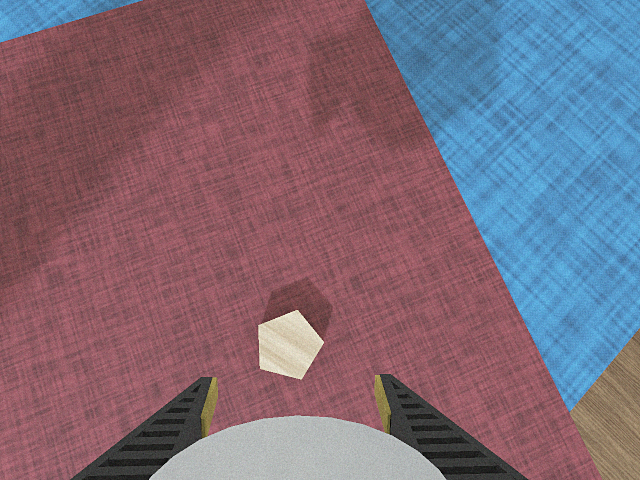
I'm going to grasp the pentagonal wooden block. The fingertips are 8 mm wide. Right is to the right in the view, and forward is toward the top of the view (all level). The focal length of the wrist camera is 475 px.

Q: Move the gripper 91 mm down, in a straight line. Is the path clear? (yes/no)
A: yes

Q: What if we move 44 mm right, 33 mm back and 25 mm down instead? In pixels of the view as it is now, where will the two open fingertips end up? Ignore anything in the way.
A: (336, 469) and (475, 465)

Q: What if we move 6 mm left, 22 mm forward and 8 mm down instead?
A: (208, 326) and (354, 324)

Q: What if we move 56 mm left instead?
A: (56, 386) and (217, 384)

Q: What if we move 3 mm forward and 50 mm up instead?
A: (187, 384) and (404, 381)

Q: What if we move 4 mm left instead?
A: (207, 386) and (364, 383)

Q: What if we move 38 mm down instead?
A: (232, 381) and (360, 379)

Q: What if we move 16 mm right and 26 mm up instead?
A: (258, 391) and (440, 388)

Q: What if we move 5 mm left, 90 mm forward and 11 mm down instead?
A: (221, 162) and (353, 163)
